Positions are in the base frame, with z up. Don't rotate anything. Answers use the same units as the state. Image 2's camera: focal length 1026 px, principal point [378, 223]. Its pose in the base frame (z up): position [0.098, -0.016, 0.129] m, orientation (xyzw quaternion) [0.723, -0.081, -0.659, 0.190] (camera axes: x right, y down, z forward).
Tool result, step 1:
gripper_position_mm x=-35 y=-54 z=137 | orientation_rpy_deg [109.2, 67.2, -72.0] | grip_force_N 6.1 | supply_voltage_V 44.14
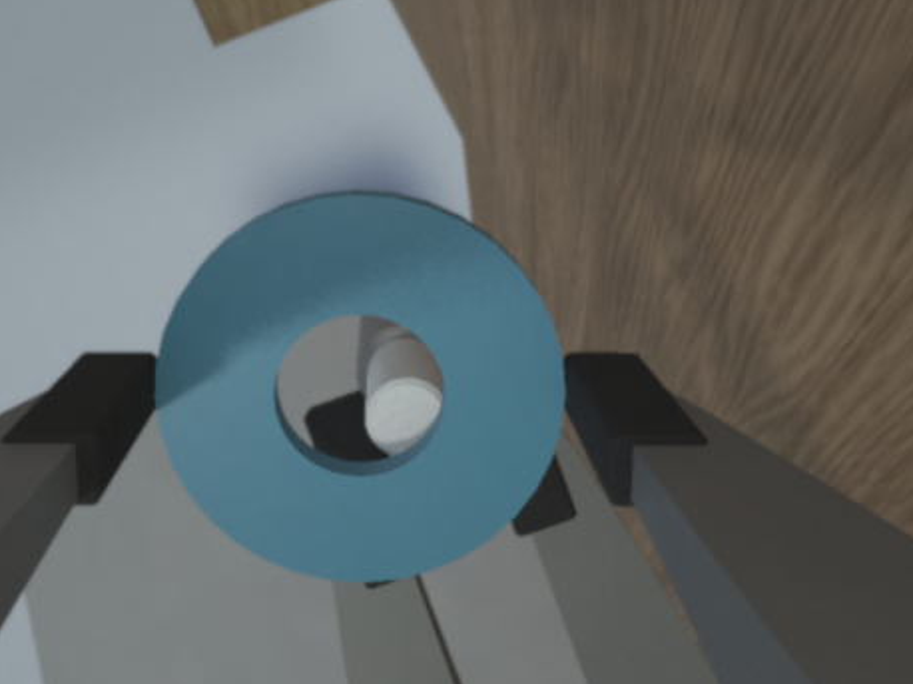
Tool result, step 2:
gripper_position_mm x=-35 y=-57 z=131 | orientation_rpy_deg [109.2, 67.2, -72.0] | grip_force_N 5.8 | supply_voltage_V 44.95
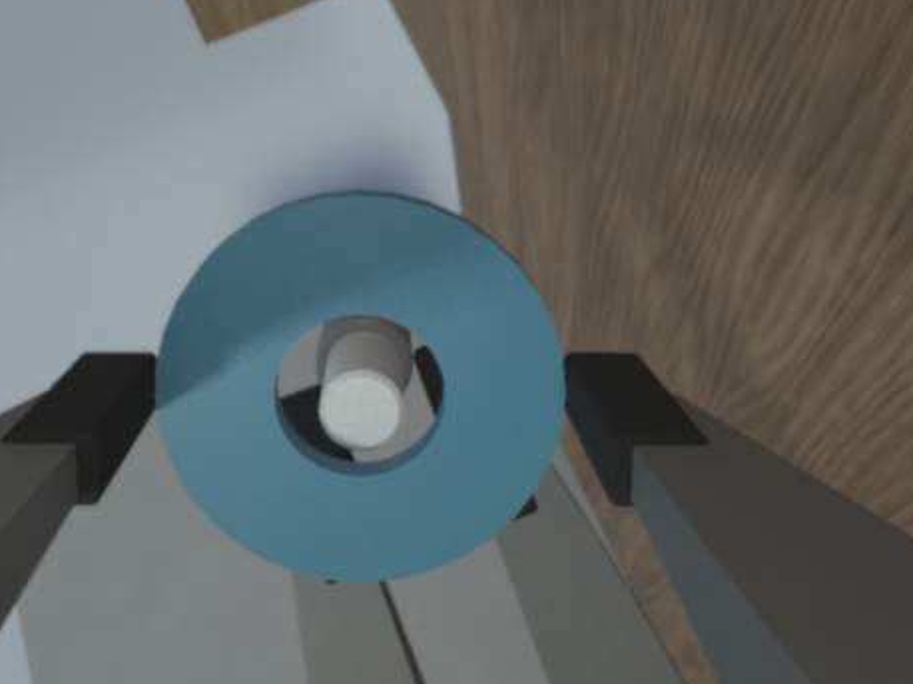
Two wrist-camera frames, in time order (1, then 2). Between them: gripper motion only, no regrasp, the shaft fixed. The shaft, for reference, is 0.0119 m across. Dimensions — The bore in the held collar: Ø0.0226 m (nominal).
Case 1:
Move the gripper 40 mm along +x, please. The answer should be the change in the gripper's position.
x=40 y=0 z=0

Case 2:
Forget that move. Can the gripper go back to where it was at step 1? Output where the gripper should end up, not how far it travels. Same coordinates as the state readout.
x=-35 y=-54 z=137
